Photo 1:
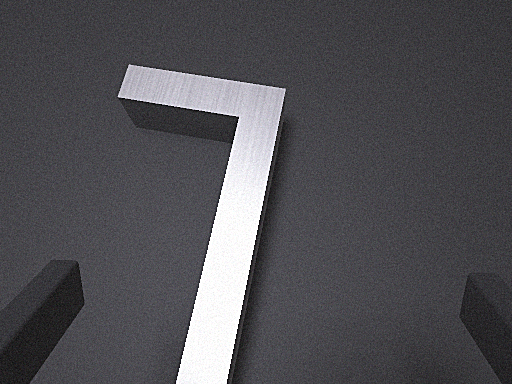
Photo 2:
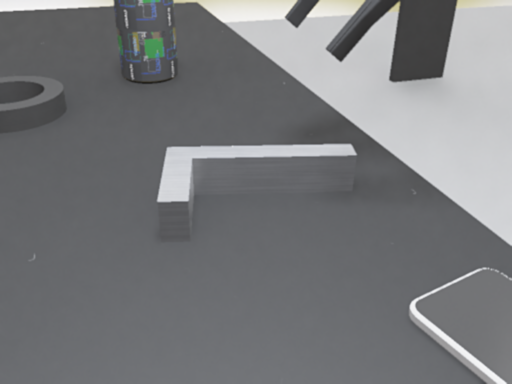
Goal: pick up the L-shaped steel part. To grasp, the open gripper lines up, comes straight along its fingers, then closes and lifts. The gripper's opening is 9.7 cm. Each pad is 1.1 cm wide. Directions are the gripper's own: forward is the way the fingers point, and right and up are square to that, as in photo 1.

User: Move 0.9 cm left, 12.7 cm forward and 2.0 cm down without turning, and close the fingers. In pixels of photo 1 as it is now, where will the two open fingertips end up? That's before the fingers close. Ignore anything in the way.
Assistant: (167, 187) and (344, 191)

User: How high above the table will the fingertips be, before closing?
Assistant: 0.9 cm

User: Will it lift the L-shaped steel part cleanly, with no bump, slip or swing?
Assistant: Yes.

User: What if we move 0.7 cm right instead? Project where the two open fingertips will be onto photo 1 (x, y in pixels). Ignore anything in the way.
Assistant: (108, 283) and (490, 296)

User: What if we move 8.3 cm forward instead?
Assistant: (161, 179) and (384, 184)
